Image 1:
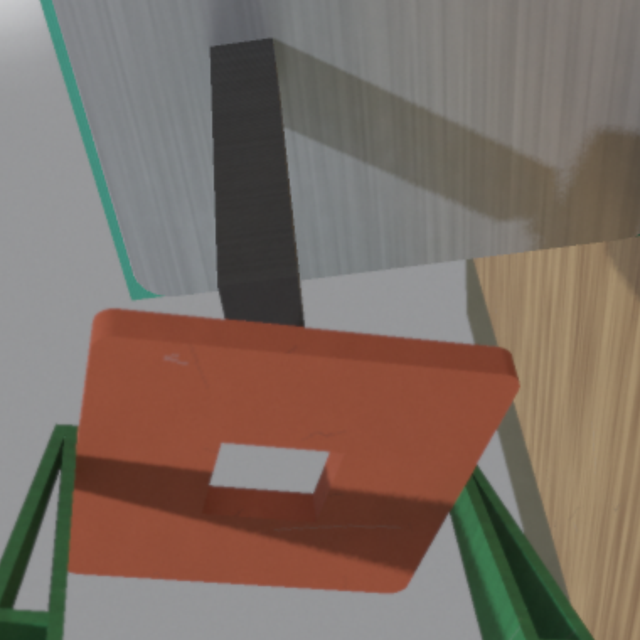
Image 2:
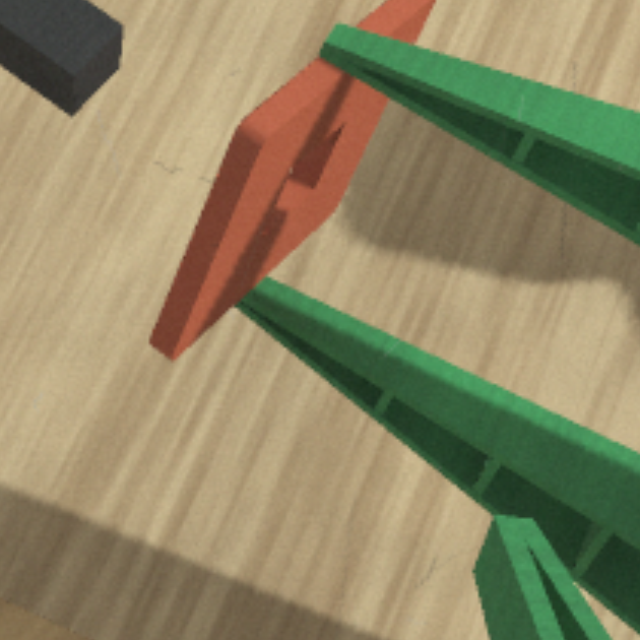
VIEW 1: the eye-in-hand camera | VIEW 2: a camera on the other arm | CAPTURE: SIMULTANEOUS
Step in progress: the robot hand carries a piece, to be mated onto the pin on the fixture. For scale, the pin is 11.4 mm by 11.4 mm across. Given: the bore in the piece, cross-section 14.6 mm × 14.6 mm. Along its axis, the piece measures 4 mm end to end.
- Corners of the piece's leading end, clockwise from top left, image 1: [94, 303], [518, 346], [398, 567], [62, 544]
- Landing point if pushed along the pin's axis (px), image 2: [118, 49]

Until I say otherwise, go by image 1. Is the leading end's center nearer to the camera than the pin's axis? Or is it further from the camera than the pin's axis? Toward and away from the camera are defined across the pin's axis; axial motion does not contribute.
Nearer

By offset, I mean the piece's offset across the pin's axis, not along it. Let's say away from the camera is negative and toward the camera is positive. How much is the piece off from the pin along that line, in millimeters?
+5 mm
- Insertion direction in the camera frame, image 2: [-0.78, -0.57, 0.27]

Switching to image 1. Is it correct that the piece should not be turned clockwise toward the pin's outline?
Yes

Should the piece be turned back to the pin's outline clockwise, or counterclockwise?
counterclockwise
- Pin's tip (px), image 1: [262, 308]
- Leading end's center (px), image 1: [269, 455]

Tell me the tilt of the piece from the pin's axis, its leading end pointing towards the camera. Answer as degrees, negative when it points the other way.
0
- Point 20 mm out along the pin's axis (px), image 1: [270, 417]
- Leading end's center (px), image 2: [279, 162]
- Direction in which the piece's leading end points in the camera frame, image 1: [-0.04, -0.72, 0.70]
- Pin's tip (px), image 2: [97, 71]
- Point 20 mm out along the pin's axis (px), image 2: [205, 148]
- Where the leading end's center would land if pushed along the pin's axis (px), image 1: [257, 284]

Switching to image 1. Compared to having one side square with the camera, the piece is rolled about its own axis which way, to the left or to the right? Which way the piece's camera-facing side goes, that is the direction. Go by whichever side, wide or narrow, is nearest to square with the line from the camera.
Right
